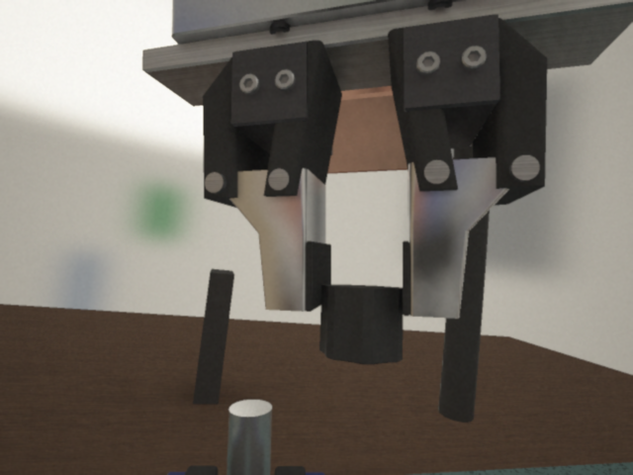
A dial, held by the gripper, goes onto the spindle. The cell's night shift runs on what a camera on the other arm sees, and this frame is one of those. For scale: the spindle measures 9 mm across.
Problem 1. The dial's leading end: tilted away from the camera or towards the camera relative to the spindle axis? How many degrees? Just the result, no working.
towards, 1°
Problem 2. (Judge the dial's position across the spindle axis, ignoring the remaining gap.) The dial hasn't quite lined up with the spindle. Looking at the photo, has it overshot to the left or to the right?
It has overshot to the right.
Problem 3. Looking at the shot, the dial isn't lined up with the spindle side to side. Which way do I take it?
Left
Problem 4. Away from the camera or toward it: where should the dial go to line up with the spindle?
Toward it
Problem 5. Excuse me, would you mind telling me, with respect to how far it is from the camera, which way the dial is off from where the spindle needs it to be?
Too far from the camera
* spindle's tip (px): x=250, y=407
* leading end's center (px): x=361, y=354
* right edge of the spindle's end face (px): x=272, y=408
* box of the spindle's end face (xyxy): [229, 399, 272, 416]
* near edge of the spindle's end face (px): x=247, y=416
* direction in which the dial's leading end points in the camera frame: [-0.04, 0.99, -0.10]
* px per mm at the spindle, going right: 4.7
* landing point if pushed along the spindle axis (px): x=360, y=400
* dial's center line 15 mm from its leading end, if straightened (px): x=362, y=287
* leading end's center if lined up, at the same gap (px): x=252, y=357
